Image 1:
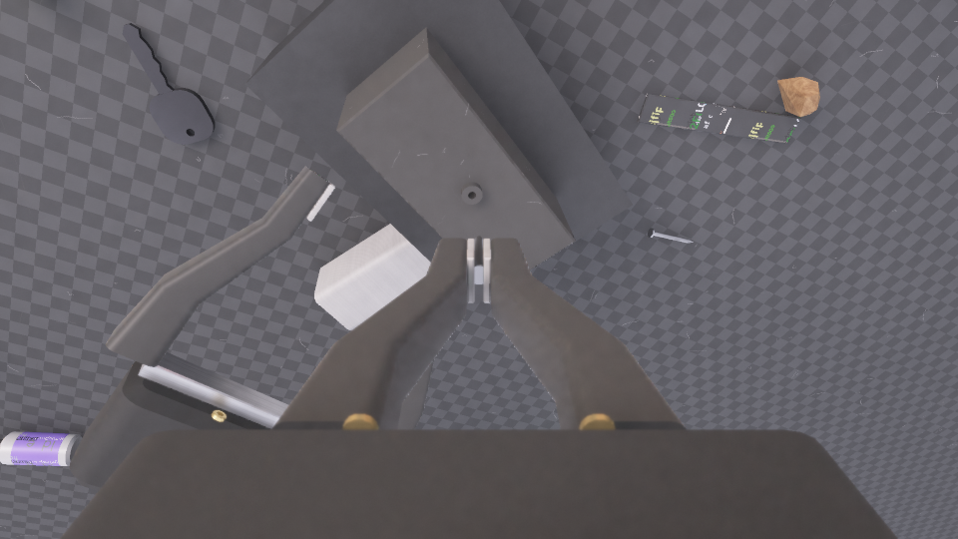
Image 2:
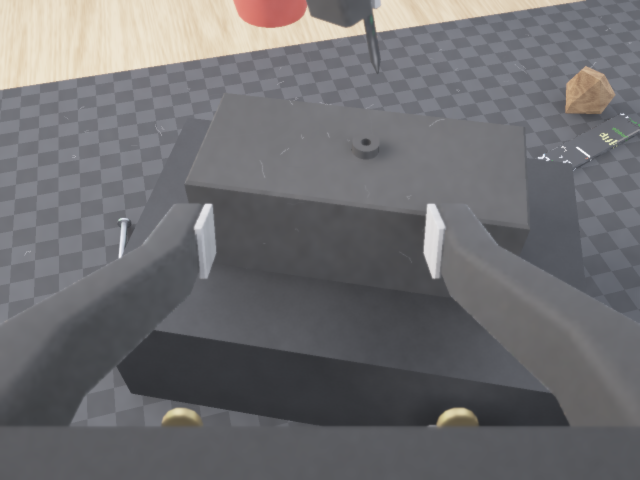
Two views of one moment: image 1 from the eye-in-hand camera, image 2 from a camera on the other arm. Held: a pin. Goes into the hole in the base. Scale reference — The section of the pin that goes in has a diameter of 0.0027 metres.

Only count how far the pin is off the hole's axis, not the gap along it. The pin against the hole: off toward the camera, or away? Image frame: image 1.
away

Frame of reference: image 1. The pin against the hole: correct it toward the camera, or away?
toward the camera

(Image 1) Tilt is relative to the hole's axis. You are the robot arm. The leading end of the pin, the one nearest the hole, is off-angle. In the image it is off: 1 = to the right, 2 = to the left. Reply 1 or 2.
1

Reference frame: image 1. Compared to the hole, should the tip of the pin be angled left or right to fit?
Left.

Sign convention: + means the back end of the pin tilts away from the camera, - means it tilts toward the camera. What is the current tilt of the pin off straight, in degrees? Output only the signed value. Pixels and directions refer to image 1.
-13
